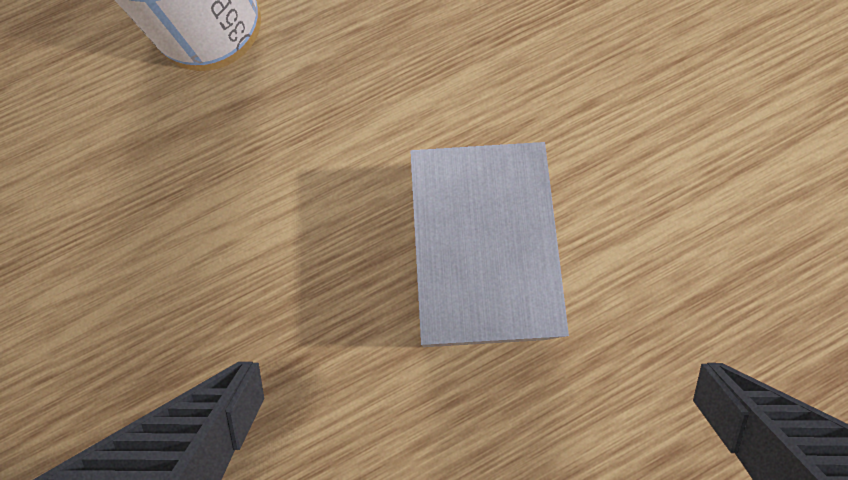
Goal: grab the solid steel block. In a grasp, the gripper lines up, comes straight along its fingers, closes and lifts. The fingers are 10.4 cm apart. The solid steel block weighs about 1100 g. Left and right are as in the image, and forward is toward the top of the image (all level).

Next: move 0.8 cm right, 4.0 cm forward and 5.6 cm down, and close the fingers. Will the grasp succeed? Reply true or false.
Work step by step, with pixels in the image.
Open fingertips: [341, 262] and [624, 262]
Their height above the table: 3.1 cm
Way in: clear.
The fingers overlap it by 1.4 cm from their tips.
Width at the pads: 5.0 cm
Once gripped, the pads press on it head-on.
Weight: about 1100 g
Center of mass: [481, 250]
The pads can hold that.
Answer: true

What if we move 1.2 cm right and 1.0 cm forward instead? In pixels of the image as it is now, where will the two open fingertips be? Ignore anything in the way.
[312, 338] and [739, 338]

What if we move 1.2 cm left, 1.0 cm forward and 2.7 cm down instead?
[255, 340] and [603, 341]

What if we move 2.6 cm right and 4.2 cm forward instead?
[374, 213] and [778, 211]

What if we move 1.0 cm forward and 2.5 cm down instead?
[293, 341] and [647, 342]

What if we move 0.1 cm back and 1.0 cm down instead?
[275, 382] and [676, 383]

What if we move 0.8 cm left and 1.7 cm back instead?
[222, 454] and [669, 457]

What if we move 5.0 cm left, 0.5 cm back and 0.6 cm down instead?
[73, 401] and [484, 403]
